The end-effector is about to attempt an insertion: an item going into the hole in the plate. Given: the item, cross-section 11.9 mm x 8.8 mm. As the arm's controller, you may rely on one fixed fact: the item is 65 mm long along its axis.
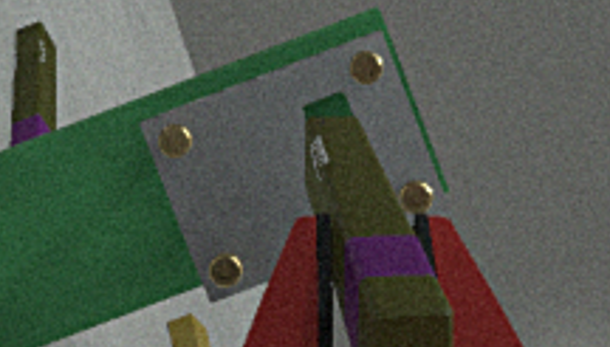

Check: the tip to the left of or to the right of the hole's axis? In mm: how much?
left, 1.1 mm

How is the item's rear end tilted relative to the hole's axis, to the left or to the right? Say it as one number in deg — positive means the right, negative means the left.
6

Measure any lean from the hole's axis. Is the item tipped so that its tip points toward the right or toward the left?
Its tip points toward the left.

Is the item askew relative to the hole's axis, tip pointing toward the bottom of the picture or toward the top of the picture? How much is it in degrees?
up, 8°

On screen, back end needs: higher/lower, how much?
Higher, 8°

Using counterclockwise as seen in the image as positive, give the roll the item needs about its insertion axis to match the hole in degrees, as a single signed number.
21

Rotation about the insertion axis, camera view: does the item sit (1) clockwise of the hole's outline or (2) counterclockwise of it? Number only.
1

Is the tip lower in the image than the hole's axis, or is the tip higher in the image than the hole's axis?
higher
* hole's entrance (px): (333, 127)
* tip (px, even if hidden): (331, 151)
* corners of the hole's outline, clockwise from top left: (300, 106), (343, 90), (366, 147), (322, 164)
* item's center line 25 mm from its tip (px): (354, 212)
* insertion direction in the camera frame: [0.00, -0.04, 1.00]

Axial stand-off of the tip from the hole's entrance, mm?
Unclear when looking along the axis: roughly 38 to 62 mm. A side view would help.
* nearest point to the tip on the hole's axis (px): (338, 174)
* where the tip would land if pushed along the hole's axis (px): (327, 108)
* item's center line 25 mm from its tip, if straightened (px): (334, 186)
